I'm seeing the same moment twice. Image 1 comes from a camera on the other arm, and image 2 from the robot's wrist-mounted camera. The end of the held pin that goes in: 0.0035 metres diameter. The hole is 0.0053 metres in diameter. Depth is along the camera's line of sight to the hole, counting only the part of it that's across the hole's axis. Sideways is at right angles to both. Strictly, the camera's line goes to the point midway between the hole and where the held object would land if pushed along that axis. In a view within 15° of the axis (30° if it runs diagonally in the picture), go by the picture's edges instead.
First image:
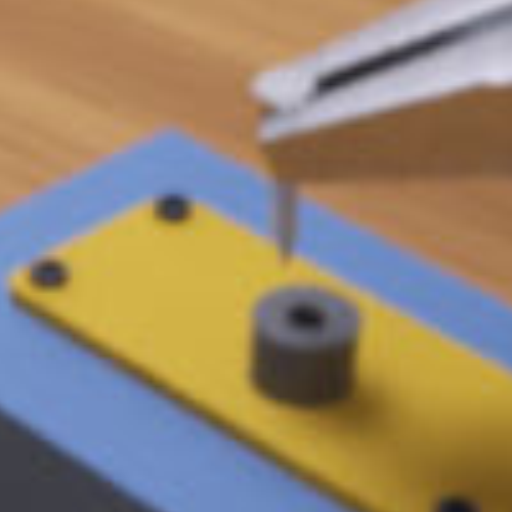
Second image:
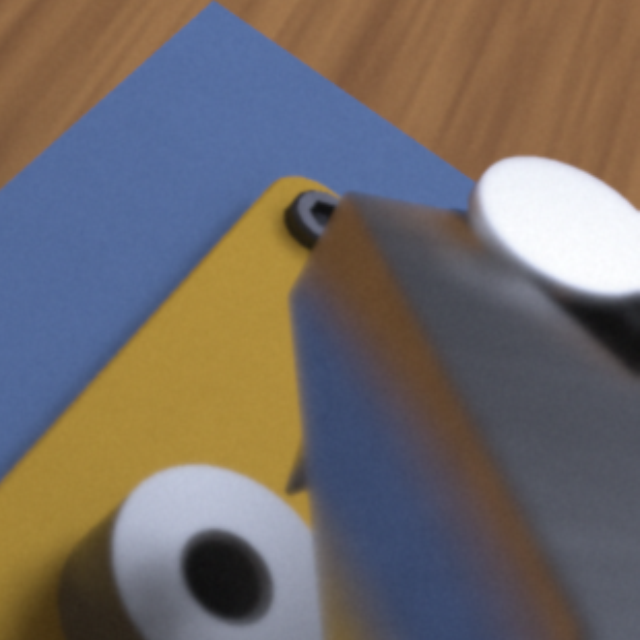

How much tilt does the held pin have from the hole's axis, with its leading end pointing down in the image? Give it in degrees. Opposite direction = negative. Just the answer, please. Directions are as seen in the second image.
5
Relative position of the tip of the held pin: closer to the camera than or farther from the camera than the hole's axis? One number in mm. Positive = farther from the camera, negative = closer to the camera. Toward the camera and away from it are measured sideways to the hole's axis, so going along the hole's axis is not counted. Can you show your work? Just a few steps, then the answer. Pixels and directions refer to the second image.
The second image: leading end at [289, 491], hole at [226, 576]
The first image: leading end at [285, 267], hole at [307, 315]
Let g be the gap along the axis, d the offset away from the second image's camera, and s the offset downward in the second image
s ≈ -2.0 mm
In the second image it looks 6.3 mm out along the axis: 0.56 g + 0.83 d + 0.02 s = 6.3
In the first image it looks 6.1 mm out along the axis: 0.83 g + 0.44 d + 0.33 s = 6.1
Solving: g = 6.4 mm, d = 3.3 mm
=> 3.3
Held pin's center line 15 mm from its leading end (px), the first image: [284, 169]
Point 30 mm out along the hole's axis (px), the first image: [327, 112]
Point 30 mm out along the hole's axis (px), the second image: [552, 364]
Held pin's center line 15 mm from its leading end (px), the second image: [422, 362]
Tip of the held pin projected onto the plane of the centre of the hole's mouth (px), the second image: [239, 526]
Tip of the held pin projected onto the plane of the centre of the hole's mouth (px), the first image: [281, 307]
